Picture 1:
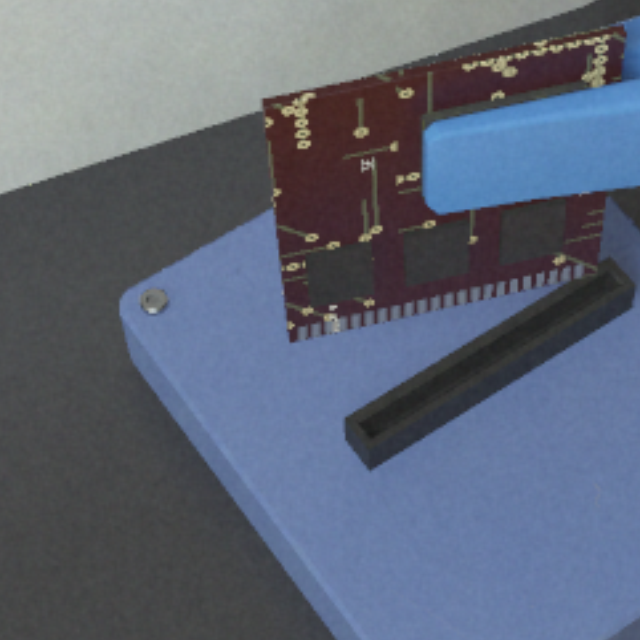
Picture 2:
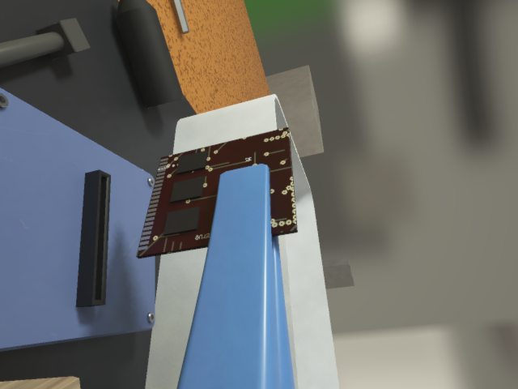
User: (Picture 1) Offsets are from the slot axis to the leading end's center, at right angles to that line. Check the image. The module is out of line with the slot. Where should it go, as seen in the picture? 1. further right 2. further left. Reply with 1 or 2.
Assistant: 1
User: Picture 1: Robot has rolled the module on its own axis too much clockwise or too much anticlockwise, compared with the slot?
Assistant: clockwise
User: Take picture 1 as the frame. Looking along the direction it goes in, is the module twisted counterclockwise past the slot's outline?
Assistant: No.
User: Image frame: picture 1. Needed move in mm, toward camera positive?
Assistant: -4.9 mm
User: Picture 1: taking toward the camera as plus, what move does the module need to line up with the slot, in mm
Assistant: -4.9 mm
